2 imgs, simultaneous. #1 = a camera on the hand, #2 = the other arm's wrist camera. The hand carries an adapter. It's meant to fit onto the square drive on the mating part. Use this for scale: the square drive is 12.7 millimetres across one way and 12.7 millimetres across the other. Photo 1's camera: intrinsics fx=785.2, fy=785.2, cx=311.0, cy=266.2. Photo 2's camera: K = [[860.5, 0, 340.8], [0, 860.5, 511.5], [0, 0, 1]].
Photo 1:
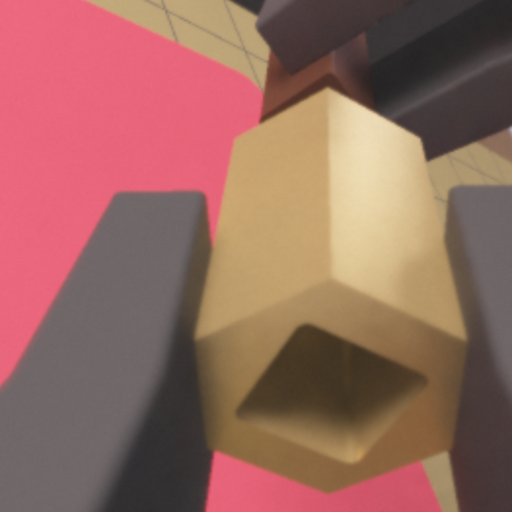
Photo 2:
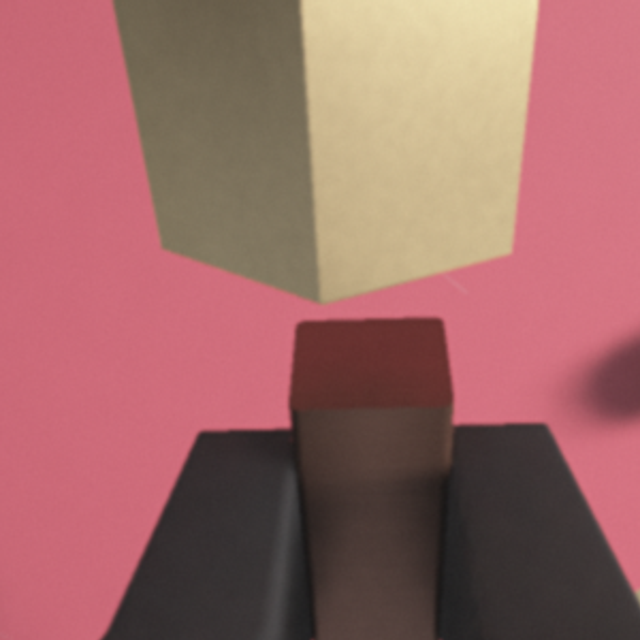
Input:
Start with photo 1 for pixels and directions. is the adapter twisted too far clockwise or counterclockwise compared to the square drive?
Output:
counterclockwise
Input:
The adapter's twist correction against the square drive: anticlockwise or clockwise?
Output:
The twist correction is clockwise.
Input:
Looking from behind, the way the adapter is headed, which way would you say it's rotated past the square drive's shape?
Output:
Counterclockwise.
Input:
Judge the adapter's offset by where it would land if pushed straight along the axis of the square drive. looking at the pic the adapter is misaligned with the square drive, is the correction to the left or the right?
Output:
to the left
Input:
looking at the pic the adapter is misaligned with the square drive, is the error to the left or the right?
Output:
to the right
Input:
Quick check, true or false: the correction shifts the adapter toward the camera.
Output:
True
